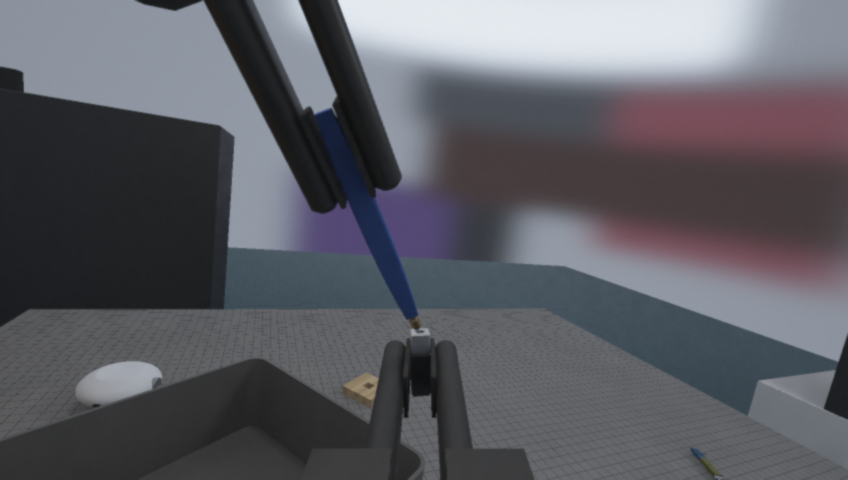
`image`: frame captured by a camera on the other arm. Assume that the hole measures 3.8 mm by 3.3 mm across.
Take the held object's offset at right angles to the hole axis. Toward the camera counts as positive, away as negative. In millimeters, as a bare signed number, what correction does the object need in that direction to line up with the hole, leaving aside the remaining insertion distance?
-4.6
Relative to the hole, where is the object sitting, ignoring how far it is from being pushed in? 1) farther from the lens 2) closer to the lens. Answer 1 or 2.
2
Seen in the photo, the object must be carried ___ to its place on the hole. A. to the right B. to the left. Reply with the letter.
A
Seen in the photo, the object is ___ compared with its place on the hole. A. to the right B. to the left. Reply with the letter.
B
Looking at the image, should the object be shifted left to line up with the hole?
No
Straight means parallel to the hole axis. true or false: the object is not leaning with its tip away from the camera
false
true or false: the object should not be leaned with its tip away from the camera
true
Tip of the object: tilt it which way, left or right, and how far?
18° to the left
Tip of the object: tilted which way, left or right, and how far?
18° to the right
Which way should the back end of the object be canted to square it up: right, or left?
It should be canted right.
